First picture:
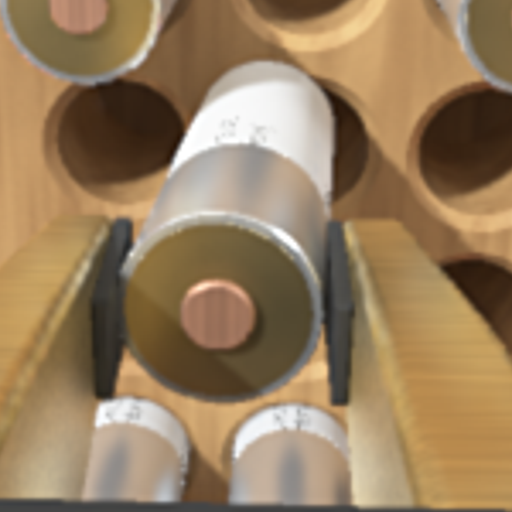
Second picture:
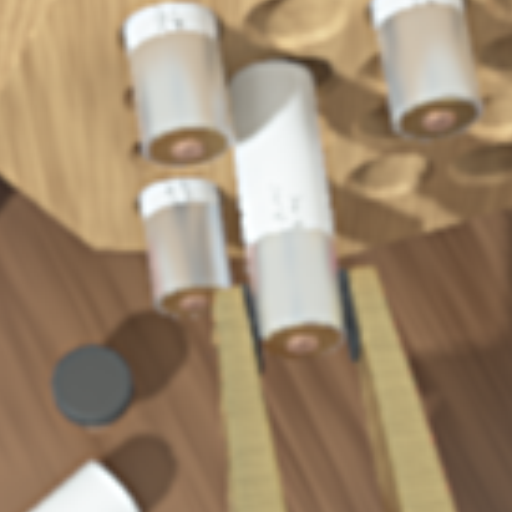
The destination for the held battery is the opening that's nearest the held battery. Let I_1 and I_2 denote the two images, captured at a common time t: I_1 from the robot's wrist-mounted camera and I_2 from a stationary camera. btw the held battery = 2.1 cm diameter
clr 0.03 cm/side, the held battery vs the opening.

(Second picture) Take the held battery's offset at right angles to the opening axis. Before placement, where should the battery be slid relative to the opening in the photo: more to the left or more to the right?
It should be slid more to the right.
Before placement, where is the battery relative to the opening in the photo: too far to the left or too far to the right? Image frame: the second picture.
It's too far to the left.
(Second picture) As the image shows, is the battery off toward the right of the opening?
No
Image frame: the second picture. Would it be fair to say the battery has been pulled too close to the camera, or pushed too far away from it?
pulled
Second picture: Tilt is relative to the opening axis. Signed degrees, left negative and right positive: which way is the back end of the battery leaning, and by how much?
-2°
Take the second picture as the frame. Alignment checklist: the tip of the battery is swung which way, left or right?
right
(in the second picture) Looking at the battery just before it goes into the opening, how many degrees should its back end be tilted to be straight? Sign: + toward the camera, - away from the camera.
-3°
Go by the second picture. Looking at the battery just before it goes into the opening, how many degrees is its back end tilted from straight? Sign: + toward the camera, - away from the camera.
+3°
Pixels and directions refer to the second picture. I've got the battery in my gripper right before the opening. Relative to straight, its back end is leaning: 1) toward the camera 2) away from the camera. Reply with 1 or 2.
1
